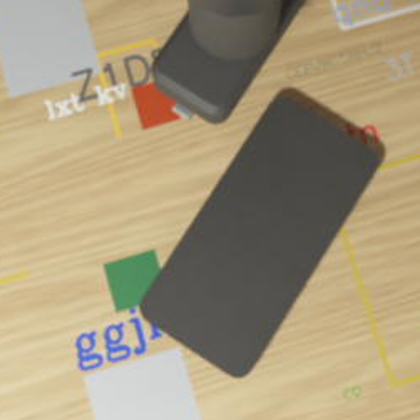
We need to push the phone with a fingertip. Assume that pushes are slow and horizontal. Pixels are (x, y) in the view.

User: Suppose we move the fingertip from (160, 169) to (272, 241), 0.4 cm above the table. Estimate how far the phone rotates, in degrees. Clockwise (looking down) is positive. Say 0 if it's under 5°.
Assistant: 0
